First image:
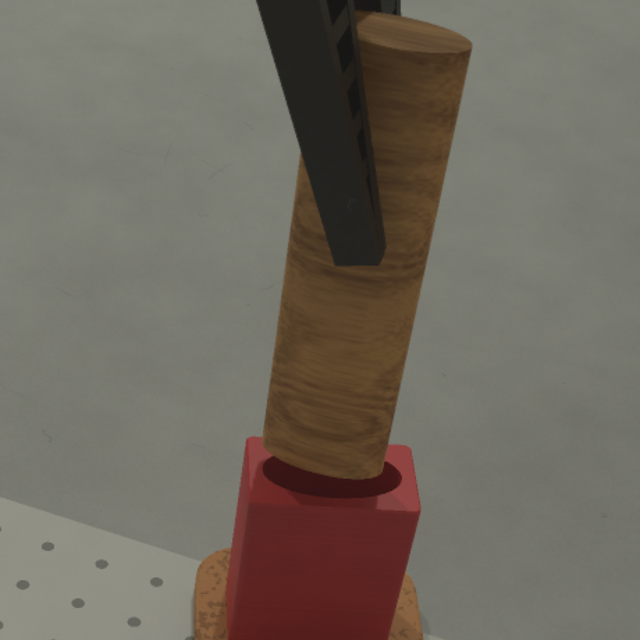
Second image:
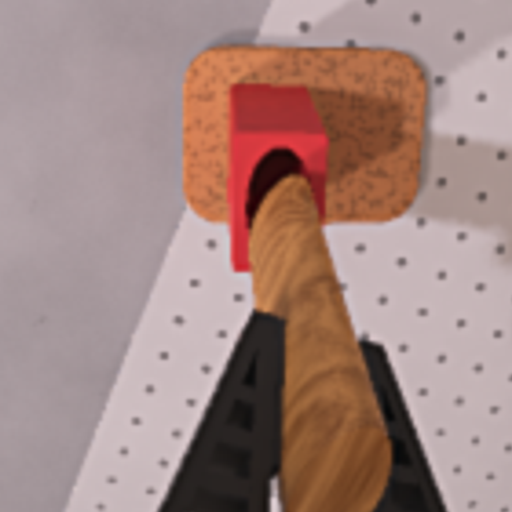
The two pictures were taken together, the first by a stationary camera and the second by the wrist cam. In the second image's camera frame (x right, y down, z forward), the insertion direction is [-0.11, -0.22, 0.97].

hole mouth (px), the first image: (332, 473)
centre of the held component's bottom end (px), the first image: (321, 454)
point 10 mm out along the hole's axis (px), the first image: (339, 437)
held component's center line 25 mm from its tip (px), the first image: (338, 360)
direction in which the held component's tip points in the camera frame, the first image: [-0.05, 0.72, 0.70]
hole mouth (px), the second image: (279, 206)
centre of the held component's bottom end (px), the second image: (279, 225)
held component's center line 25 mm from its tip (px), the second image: (289, 274)
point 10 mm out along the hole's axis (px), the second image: (282, 222)
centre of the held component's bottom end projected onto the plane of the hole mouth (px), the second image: (278, 217)
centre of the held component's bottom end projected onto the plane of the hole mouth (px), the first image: (318, 471)
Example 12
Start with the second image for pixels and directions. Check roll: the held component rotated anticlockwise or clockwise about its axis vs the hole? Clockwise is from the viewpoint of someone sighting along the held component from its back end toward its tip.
clockwise
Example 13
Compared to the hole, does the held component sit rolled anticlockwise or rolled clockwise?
clockwise
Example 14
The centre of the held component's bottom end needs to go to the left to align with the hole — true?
no
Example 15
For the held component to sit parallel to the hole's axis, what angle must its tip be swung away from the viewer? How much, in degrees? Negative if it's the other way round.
0.6
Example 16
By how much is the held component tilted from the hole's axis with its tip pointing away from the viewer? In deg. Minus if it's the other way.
-0.6
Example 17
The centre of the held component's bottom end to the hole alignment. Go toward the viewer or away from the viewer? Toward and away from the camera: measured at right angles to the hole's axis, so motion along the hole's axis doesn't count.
toward
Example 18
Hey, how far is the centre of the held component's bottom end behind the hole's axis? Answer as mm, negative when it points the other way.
2.8
